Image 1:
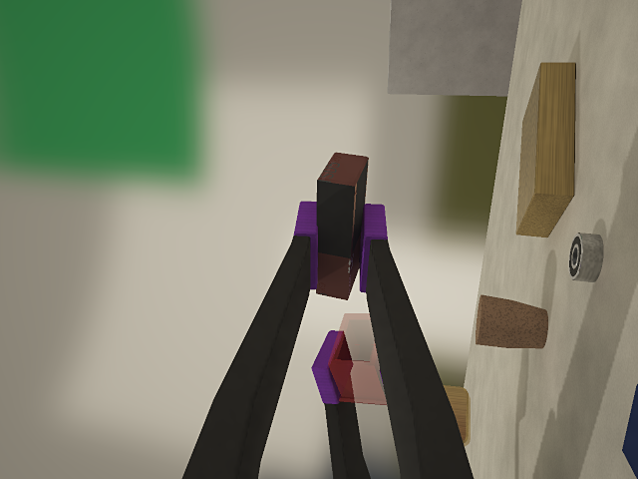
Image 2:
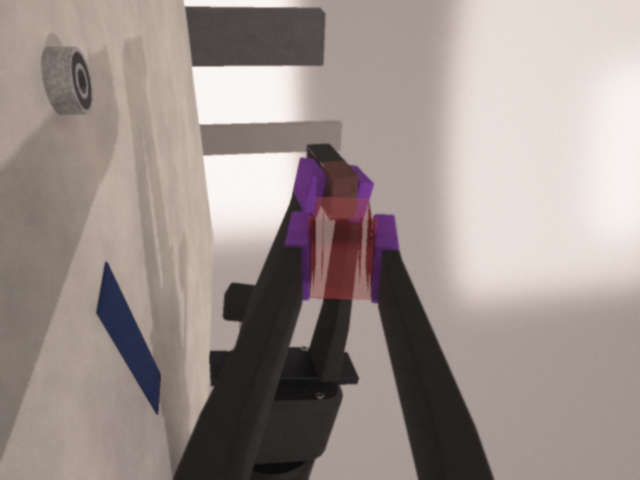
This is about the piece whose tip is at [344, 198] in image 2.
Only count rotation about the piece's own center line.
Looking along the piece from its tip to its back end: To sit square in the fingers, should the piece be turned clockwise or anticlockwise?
clockwise
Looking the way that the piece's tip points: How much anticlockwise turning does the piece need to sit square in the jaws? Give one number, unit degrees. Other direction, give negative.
+13
